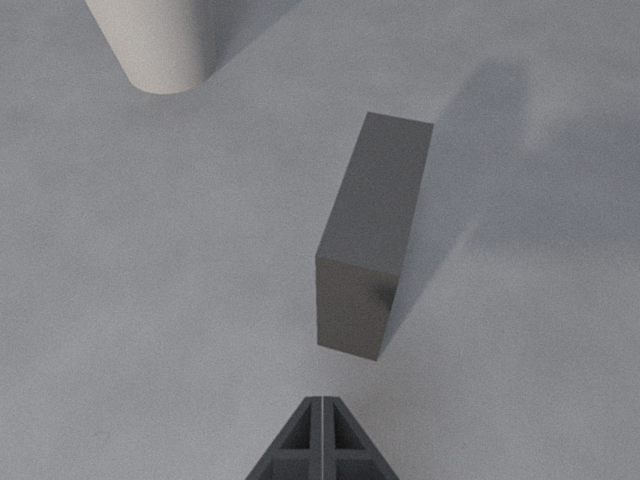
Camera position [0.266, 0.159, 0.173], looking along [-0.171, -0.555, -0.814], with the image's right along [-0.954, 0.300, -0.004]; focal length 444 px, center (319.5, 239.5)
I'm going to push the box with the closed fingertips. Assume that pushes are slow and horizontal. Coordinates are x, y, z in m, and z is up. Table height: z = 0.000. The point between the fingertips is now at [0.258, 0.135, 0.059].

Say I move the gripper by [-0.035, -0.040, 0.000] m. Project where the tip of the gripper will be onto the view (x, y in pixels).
[390, 256]

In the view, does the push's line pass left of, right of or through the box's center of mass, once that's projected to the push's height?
Right of it

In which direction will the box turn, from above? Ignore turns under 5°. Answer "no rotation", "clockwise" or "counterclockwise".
counterclockwise

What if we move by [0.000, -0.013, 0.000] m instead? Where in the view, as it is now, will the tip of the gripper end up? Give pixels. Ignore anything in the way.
[306, 373]

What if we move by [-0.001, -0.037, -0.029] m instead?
[292, 334]

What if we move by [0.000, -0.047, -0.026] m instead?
[281, 306]

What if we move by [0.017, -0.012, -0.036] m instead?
[258, 432]

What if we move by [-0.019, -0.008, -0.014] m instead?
[376, 390]

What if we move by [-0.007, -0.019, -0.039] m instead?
[325, 389]
